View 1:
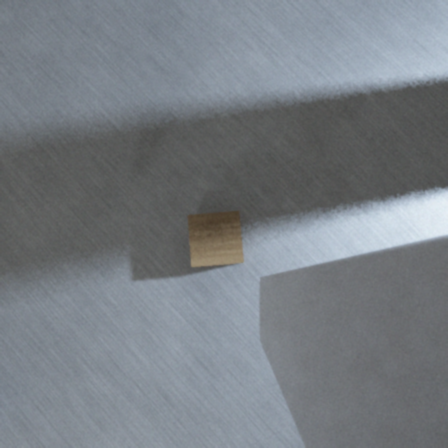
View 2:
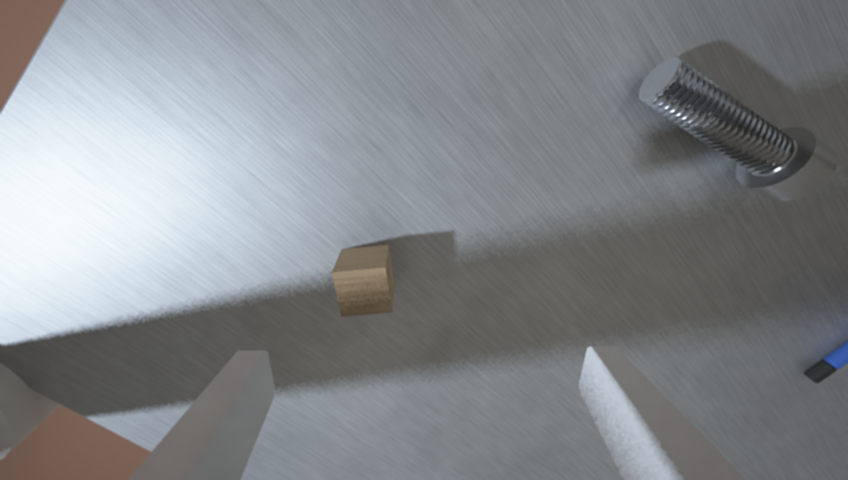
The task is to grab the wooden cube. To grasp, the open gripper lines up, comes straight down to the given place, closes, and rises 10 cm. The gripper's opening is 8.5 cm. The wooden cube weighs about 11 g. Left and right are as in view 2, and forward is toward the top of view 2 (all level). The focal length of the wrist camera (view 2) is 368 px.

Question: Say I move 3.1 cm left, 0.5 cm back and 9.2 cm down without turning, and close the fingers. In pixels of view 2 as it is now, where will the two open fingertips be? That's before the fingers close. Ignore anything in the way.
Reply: (276, 245) and (445, 244)

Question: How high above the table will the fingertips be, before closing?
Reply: 1.3 cm

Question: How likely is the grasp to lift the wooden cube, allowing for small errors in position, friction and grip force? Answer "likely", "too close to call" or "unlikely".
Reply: too close to call

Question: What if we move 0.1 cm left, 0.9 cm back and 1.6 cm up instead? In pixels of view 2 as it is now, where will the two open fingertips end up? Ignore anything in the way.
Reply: (249, 449) and (601, 442)

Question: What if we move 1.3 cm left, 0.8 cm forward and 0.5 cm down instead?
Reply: (224, 335) and (534, 331)

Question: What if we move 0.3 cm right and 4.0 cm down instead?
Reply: (316, 291) and (544, 289)

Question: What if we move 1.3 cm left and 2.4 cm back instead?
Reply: (240, 435) and (526, 429)
